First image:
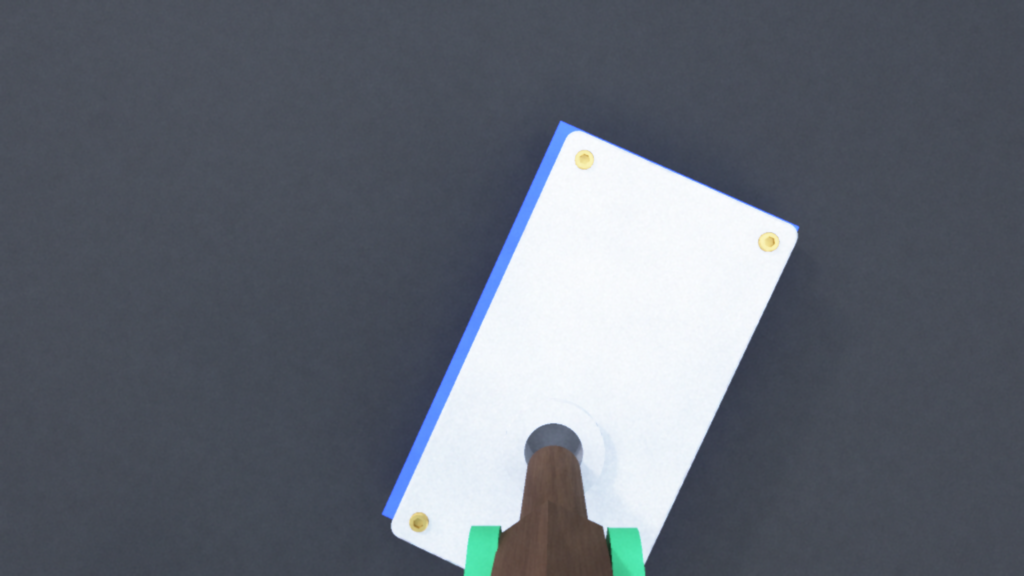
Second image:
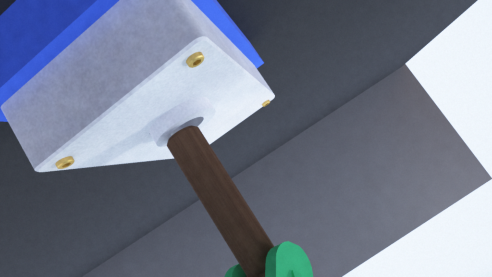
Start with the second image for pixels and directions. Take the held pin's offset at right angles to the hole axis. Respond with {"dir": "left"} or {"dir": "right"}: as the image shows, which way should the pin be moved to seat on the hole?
{"dir": "right"}
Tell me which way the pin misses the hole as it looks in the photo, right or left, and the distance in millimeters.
Left, 2.5 millimeters
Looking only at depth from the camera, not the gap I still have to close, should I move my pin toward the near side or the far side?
Toward the far side.
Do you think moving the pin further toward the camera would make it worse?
Yes
